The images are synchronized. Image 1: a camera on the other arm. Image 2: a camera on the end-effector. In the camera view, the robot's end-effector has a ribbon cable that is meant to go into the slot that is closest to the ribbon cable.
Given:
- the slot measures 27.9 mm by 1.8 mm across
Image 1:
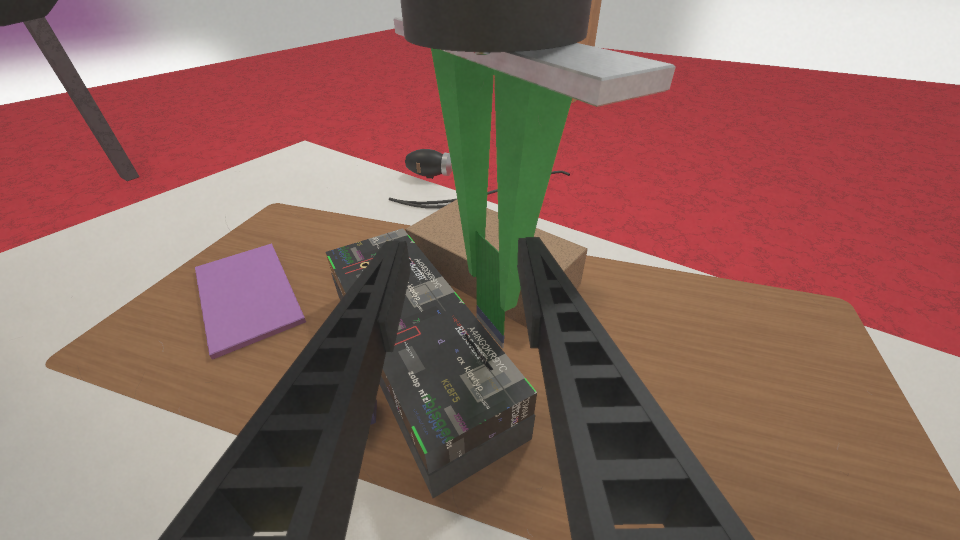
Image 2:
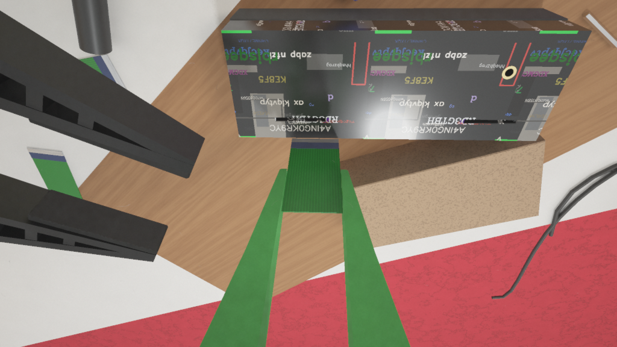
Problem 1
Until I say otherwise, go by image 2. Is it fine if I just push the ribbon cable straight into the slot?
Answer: Not yet. Shift the ribbon cable 0.92 cm left and 1.21 cm towards the camera. Then push it straight in.
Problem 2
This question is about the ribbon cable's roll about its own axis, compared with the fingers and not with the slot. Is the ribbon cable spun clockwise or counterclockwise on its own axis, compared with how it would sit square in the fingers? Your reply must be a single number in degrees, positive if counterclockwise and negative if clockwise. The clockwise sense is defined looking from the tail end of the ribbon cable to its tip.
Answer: 0
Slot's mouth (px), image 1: (477, 351)
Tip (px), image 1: (489, 332)
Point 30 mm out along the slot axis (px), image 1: (476, 311)
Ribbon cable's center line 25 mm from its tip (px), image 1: (490, 299)
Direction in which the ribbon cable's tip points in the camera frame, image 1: [0.02, 0.77, 0.63]
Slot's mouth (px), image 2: (300, 119)
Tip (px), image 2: (315, 139)
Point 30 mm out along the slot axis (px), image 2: (296, 150)
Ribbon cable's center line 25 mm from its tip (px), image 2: (314, 165)
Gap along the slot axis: 0.02 cm
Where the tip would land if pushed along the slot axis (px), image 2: (315, 139)
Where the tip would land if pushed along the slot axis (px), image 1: (489, 332)
